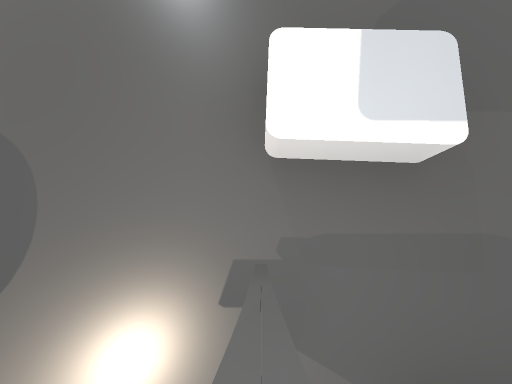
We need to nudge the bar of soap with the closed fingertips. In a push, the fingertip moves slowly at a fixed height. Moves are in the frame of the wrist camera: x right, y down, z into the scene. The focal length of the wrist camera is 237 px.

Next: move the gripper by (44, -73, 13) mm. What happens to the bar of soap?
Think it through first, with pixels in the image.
The push goes from (260, 267) to (356, 99).
In the image, it goes mostly up.
The center of mass is at (353, 98). Projected to the push's height, it's at (356, 94).
The push's line passes through the center of mass.
Pushing up, through the center of mass, slides it with almost no turn.
Answer: It slides along with almost no turn.

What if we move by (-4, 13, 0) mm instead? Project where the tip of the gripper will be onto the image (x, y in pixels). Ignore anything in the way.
(250, 298)

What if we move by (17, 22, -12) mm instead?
(309, 339)

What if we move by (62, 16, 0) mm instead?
(414, 307)

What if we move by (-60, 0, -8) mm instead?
(100, 274)
